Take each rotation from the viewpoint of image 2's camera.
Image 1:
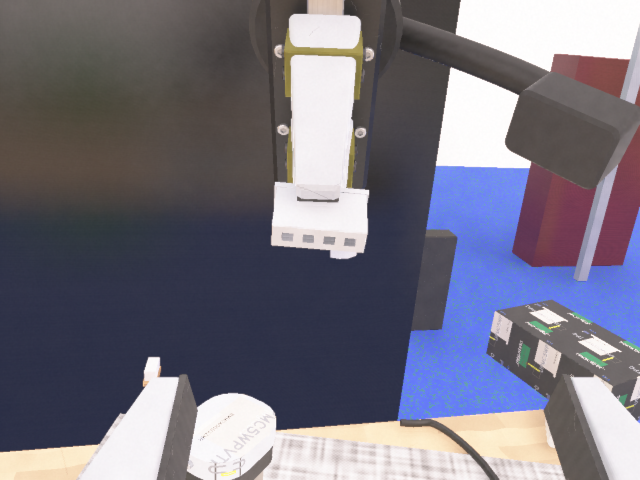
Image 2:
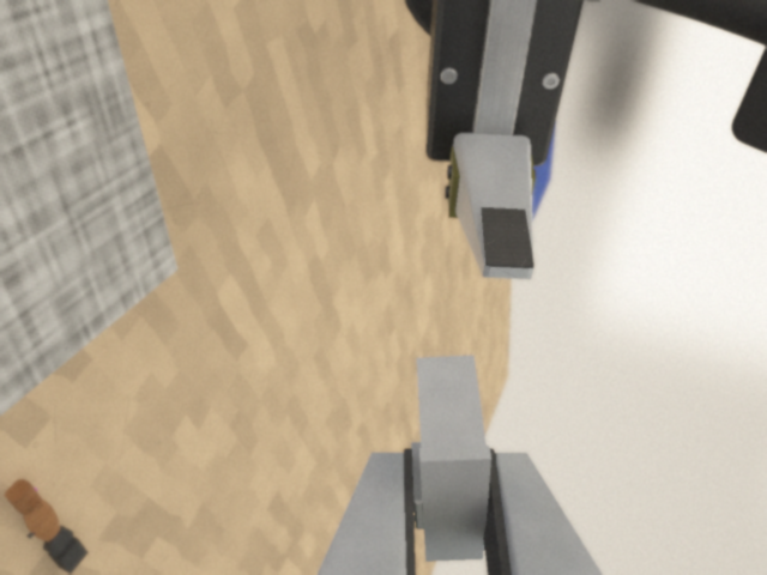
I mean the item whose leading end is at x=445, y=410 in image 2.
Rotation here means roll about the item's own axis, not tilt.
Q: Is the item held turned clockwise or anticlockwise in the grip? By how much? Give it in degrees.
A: Anticlockwise, 4°
